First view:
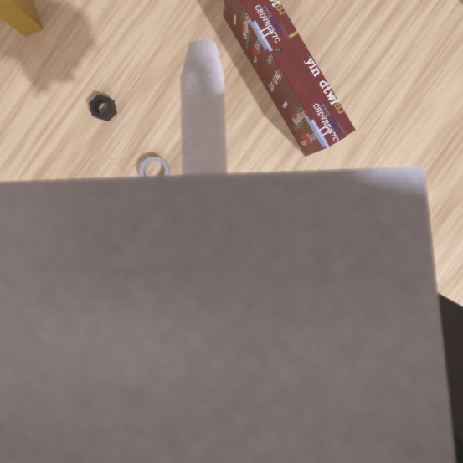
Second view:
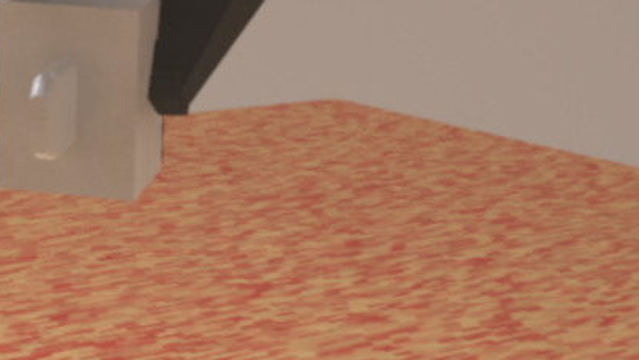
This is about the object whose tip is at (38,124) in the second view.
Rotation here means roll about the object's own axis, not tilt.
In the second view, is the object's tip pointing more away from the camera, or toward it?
toward

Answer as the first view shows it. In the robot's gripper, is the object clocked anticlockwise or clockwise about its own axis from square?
anticlockwise
